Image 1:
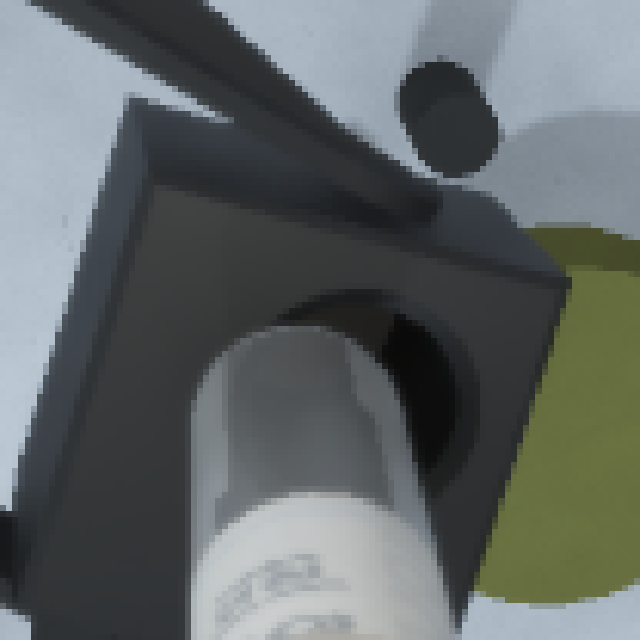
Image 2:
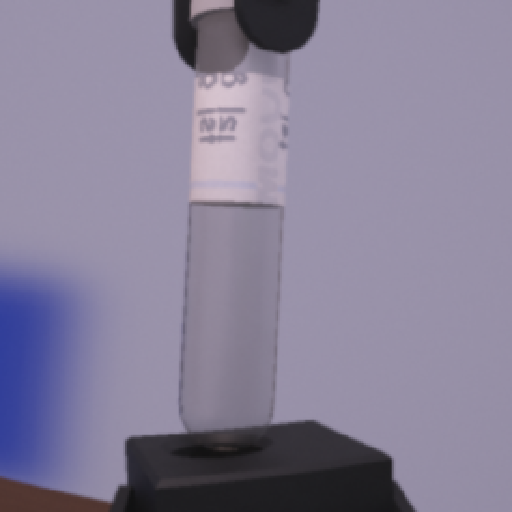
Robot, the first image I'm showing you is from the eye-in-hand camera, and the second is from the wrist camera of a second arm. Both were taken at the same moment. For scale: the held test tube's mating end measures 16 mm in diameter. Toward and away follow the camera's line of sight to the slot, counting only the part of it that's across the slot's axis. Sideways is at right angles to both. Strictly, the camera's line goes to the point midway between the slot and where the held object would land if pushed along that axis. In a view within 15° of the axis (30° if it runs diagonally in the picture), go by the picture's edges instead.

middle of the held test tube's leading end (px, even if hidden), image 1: [292, 396]
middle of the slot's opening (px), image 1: [356, 410]
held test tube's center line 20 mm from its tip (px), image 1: [303, 488]
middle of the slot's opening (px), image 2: [216, 444]
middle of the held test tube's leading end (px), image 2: [224, 449]
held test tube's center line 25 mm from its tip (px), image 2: [231, 303]
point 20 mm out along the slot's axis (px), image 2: [211, 332]
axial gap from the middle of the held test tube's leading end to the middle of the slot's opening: 0.3 mm
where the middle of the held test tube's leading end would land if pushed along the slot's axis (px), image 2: [224, 450]
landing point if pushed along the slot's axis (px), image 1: [292, 395]
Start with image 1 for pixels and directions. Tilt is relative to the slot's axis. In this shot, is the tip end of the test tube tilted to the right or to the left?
It's tilted to the right.
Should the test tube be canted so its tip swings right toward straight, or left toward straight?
Left
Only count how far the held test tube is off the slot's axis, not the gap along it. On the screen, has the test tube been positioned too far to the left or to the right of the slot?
It has been positioned too far to the left.
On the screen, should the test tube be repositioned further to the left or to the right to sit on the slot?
It should be repositioned further to the right.
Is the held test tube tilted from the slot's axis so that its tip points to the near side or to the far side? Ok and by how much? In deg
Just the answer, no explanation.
2 degrees to the near side
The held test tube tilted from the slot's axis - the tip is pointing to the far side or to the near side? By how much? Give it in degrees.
2 degrees to the near side
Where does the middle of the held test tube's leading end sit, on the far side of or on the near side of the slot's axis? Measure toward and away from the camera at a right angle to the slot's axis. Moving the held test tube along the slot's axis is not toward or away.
near side
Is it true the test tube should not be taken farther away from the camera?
No
